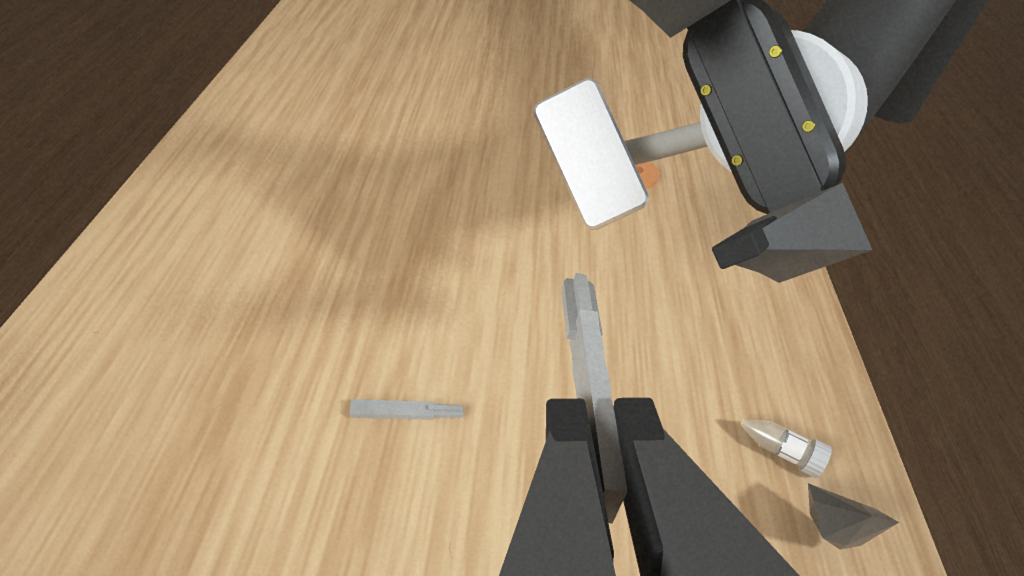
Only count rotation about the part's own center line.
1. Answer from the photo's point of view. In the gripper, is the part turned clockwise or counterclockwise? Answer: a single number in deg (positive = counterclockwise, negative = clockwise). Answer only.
-10
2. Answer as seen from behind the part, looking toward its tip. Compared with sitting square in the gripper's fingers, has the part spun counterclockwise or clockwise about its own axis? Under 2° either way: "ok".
clockwise
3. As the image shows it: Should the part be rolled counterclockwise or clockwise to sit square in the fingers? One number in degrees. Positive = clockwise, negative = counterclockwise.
-10
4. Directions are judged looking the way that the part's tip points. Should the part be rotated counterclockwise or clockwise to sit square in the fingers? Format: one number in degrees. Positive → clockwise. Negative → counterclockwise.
-10
